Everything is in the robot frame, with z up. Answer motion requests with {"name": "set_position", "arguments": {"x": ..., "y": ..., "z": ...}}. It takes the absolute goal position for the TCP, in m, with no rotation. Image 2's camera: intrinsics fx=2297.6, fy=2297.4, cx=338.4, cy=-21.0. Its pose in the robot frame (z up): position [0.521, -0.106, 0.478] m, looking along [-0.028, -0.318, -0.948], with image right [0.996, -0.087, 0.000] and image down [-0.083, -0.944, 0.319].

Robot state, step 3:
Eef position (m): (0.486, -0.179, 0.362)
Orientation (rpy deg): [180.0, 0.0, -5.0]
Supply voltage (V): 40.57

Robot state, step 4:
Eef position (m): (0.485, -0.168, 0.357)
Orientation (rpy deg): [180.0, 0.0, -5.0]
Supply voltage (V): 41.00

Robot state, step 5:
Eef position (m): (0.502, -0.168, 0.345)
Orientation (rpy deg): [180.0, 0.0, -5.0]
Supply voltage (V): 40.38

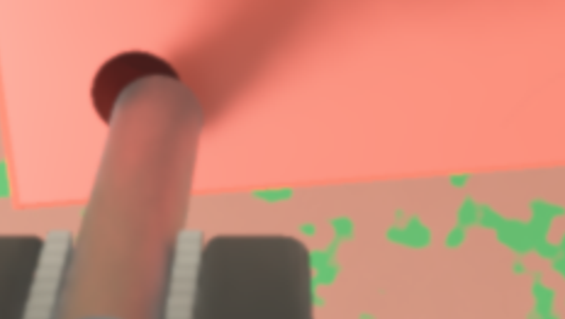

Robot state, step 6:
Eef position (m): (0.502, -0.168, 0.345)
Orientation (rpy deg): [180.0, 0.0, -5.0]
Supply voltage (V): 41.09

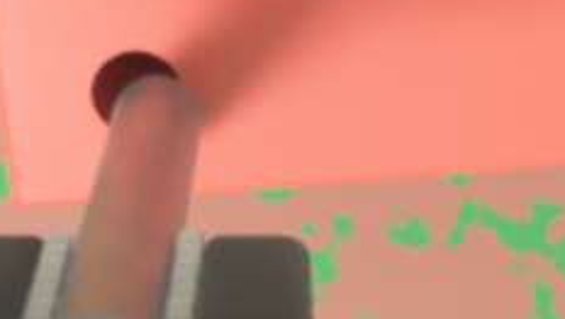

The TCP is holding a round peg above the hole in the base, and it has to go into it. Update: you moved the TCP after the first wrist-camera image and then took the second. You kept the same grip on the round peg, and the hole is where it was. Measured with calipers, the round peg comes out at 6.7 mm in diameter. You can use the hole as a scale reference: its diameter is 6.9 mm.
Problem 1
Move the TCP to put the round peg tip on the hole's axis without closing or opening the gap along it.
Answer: {"name": "set_position", "arguments": {"x": 0.501, "y": -0.166, "z": 0.345}}
